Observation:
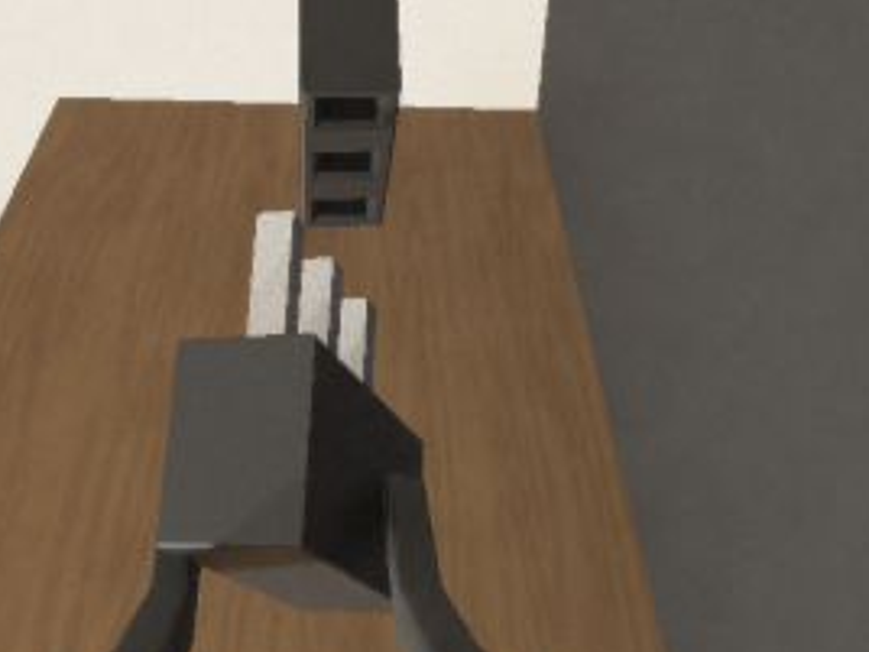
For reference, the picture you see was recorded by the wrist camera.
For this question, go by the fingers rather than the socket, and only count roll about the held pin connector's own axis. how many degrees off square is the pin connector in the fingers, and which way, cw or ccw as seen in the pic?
19° ccw

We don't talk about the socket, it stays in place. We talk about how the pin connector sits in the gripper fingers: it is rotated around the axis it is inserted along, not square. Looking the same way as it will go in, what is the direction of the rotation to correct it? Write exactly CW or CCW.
CW

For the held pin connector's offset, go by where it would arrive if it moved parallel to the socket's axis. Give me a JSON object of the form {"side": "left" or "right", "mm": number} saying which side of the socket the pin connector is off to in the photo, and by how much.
{"side": "left", "mm": 2.9}

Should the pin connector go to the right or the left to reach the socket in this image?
The right

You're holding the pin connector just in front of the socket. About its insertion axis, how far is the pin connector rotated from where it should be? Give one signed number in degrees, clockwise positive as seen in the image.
-19°

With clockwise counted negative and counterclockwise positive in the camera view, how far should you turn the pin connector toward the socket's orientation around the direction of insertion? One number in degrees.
-19°

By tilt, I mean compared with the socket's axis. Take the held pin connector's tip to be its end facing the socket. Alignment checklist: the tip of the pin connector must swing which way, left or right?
left
